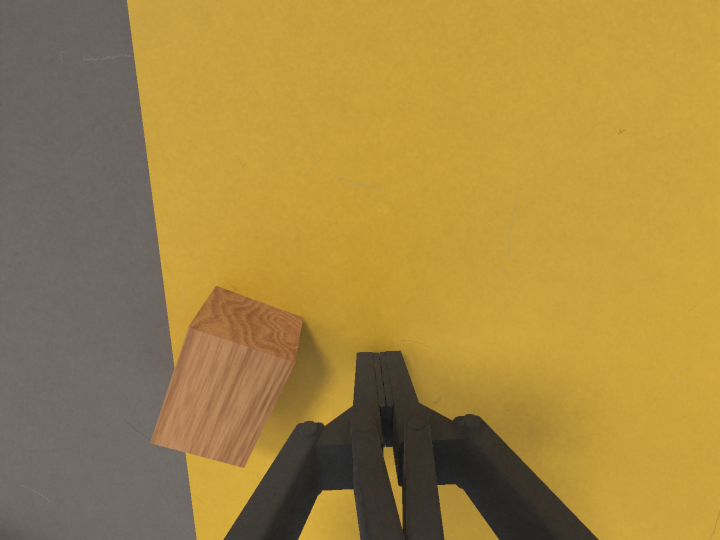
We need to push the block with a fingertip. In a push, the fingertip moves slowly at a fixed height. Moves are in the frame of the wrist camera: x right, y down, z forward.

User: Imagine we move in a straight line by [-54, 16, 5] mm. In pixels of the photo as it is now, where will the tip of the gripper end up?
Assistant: [239, 409]

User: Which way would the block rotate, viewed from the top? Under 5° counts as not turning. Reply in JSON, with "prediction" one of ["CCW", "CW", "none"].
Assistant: {"prediction": "CW"}
